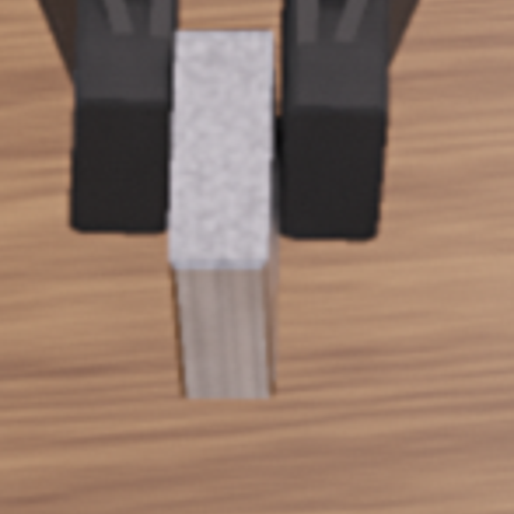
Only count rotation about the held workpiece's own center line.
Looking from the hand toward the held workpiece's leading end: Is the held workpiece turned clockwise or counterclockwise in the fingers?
clockwise
